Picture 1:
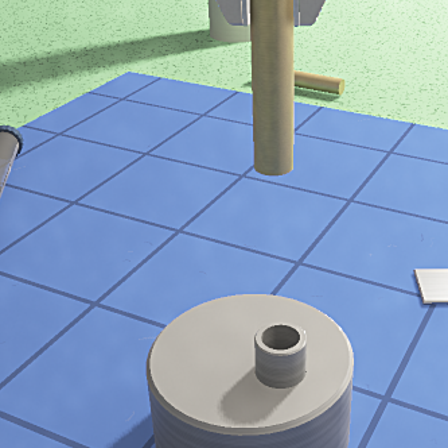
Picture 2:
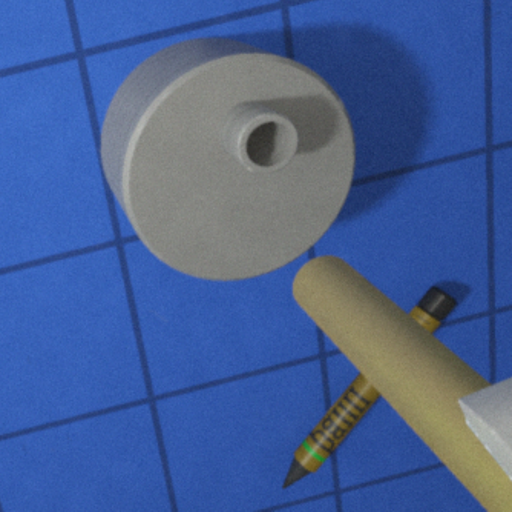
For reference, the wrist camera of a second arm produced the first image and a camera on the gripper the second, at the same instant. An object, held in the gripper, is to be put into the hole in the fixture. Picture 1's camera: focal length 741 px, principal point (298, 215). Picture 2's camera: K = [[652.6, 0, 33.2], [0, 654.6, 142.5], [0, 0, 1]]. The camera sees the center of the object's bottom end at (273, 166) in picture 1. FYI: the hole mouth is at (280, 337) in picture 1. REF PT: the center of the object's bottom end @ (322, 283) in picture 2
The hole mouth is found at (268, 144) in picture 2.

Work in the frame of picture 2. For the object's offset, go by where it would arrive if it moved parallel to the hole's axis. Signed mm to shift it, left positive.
-10 mm
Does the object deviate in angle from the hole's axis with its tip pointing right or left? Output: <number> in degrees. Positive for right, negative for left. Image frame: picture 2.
0
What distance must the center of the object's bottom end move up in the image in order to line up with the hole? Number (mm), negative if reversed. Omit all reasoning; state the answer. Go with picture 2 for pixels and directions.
10
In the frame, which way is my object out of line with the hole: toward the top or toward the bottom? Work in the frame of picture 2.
bottom
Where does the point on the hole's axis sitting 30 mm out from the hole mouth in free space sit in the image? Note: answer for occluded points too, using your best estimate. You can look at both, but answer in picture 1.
(279, 243)
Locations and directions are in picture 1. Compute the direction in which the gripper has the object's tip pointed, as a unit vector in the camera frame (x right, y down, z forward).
[-0.01, 0.86, 0.51]
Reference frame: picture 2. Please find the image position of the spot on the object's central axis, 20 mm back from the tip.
(400, 358)
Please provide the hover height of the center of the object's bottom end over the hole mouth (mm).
44
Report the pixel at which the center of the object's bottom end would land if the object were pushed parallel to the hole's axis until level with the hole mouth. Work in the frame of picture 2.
(222, 187)
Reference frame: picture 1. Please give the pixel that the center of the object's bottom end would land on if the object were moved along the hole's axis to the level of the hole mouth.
(275, 305)
